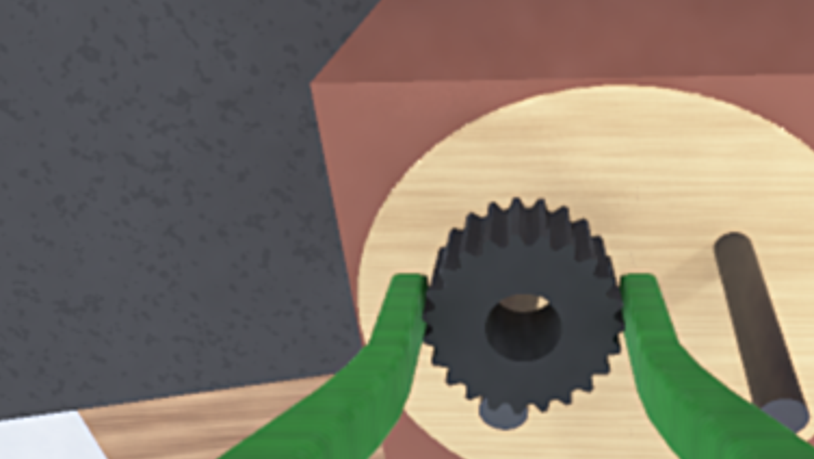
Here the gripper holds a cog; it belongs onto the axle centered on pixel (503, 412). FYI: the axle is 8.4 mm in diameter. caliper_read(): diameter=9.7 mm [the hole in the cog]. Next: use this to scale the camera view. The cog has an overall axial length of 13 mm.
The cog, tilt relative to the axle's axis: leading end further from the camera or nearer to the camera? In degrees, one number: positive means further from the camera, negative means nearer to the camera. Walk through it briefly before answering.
If it were straight, the cog would be seen about 38° from end-on
It's seen about 27° from end-on
Its rear end leans 38 - 27 = 11° nearer to the camera, so its leading end points further from the camera
Answer: 11

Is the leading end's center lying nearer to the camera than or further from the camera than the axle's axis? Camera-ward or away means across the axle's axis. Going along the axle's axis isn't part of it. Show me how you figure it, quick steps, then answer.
Leading end at (523, 281), axle at (503, 412)
Gap along the axis ≈ 4.1 mm
Pushed straight on, it lands at (525, 264)
Its miss has a component of 149.6 px nearer to the camera
Scale that way ≈ 4.89 px/mm
Offset = 149.6 / 4.89 = 30.6 mm
Answer: Nearer

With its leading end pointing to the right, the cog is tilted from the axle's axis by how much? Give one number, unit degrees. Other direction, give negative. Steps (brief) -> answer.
Leading end at (523, 281)
10 mm back along its center line: (523, 317)
If it were straight, that would be at (517, 328)
The difference has a component of 4.3 px to the right
At about 7.76 px/mm, that's 4.3 / 7.76 = 0.6 mm
Its rear end leans asin(0.6 / 10) = 3° that way, so its leading end points to the left
Answer: -3

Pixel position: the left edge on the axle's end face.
(478, 409)

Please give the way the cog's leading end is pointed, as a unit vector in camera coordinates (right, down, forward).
[0.00, -0.32, 0.95]
